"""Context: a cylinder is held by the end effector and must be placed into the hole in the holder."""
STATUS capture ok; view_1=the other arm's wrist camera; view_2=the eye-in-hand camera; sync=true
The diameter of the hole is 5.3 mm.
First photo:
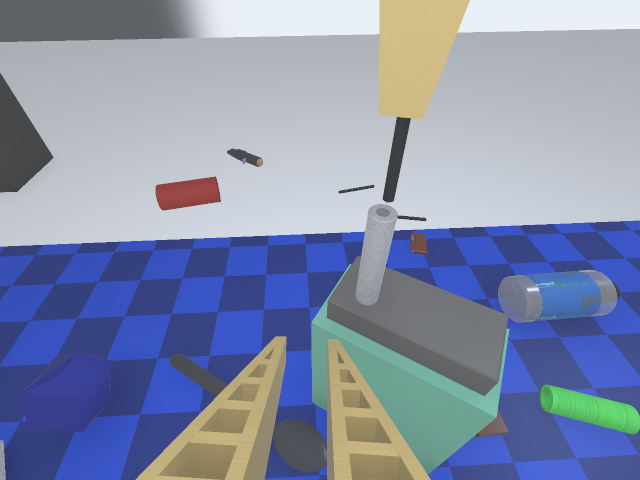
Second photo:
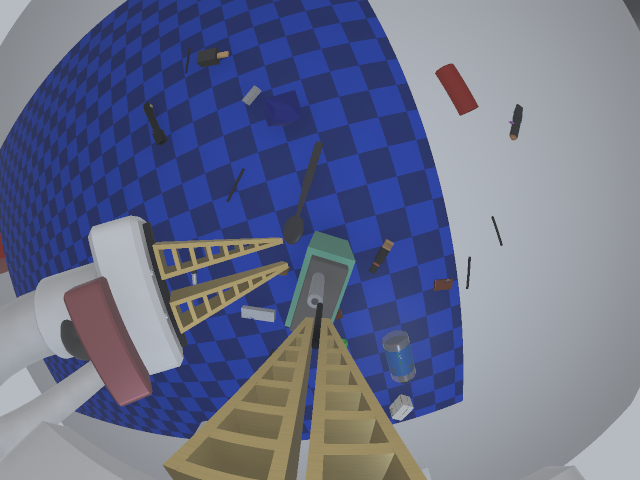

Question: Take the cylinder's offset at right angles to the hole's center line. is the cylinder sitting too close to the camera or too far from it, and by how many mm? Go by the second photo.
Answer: too far from the camera, 0.7 mm

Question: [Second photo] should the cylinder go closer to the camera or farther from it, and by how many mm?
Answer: closer to the camera, 0.7 mm

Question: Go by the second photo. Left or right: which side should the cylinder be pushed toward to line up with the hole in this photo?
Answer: left

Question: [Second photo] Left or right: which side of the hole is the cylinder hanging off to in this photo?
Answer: right
